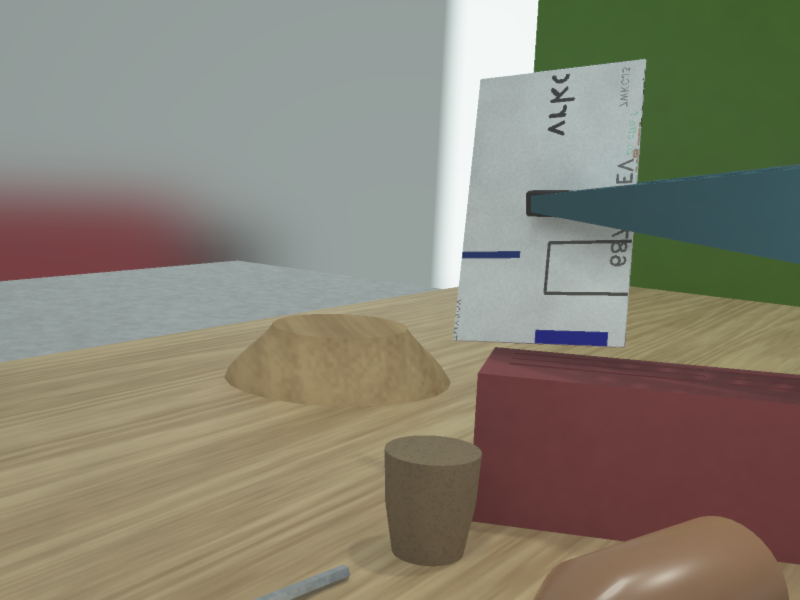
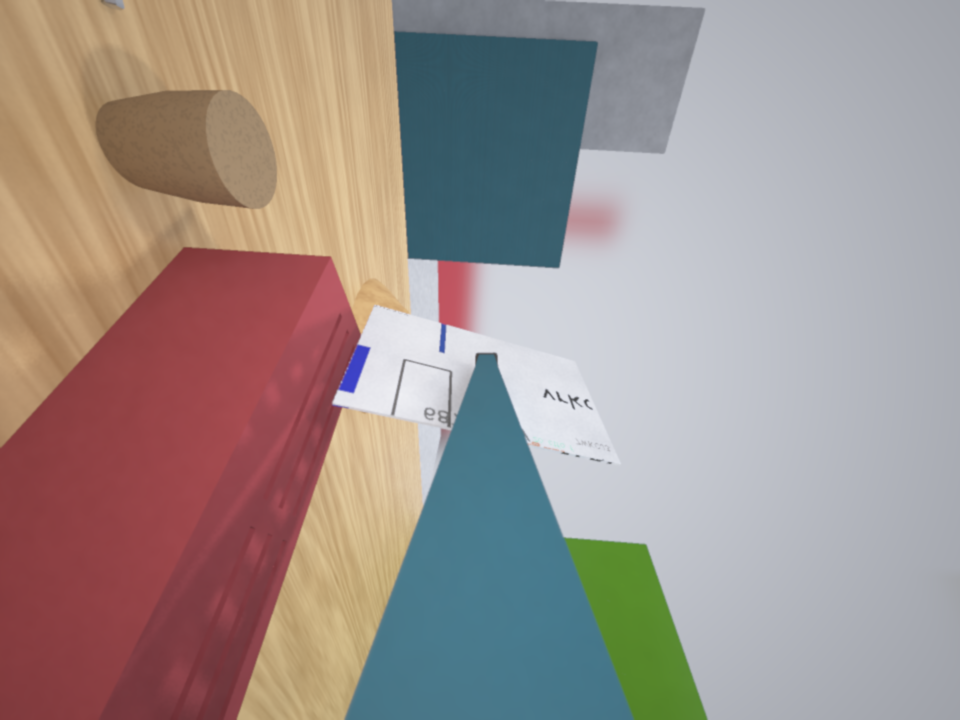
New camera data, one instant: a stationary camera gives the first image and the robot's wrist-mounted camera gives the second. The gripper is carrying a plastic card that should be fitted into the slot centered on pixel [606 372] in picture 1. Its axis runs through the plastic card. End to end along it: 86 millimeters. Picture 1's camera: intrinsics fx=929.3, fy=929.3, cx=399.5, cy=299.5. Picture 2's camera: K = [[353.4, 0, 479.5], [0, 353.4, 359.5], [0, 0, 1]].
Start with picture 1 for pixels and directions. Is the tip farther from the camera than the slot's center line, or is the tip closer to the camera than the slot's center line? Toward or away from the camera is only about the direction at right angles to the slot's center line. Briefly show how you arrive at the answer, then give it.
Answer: Picture 1: tip at [534, 343], slot at [606, 372]
Picture 2: tip at [357, 345], slot at [309, 391]
Let g be the gap along the axis, d the offset away from picture 1's camera, and s the offset to the right in picture 1
s ≈ -21.0 mm
In picture 1 it looks 6.3 mm out along the axis: 0.98 g + 0.21 d + 0.01 s = 6.3
In picture 2 it looks -15.4 mm across the axis (down is positive): 0.46 d + 0.89 s = -15.4
Solving: g = 5.1 mm, d = 7.2 mm
Final answer: farther
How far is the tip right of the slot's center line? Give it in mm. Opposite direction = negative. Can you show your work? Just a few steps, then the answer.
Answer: Tip at [534, 343], slot at [606, 372]
Gap along the axis ≈ 5.1 mm
Pushed straight in, it lands at [533, 361]
Its miss has a component of 73.7 px left
Scale that way ≈ 3.51 px/mm
Offset = 73.7 / 3.51 = 21.0 mm
Final answer: -21.0
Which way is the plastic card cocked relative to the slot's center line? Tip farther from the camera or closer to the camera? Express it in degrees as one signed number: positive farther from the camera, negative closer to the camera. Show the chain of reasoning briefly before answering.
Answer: If it were straight, the plastic card would be seen about 79° from end-on
It's seen about 97° from end-on
Its rear end leans 97 - 79 = 18° farther from the camera, so its tip points closer to the camera
Final answer: -18
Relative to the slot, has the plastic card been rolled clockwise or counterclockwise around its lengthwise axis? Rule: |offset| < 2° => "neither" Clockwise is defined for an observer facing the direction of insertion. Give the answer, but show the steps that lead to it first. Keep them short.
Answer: Across its tip, its midline runs from [457, 340] to [619, 347]
Matched to the slot, that would run from [449, 336] to [623, 351]
So it's rolled about 19° clockwise
Final answer: clockwise
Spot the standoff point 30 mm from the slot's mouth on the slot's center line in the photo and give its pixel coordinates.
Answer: [615, 267]
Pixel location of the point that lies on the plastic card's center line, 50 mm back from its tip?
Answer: [549, 181]
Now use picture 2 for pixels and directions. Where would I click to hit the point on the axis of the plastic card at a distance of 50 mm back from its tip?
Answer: [504, 382]
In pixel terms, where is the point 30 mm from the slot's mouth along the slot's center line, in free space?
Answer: [422, 399]
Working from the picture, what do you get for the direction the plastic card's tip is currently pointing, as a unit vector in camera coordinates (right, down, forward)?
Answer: [-0.94, -0.25, -0.23]
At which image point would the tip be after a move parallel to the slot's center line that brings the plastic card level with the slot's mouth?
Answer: [341, 343]
